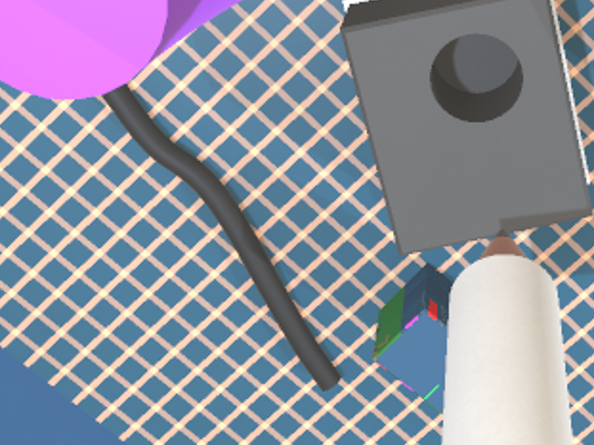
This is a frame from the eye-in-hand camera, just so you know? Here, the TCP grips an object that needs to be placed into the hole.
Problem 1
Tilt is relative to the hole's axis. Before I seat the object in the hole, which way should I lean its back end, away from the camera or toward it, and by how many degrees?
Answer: Toward the camera, by 5 degrees.
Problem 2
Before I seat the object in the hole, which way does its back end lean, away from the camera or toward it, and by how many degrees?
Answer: Away from the camera, by 5 degrees.
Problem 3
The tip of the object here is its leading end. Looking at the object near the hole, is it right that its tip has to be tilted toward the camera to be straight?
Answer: No
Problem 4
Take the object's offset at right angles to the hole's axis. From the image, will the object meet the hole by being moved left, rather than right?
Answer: Yes
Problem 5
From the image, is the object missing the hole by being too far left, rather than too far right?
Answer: No
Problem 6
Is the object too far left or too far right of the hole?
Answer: right
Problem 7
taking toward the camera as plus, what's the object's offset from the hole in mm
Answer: -1.3 mm
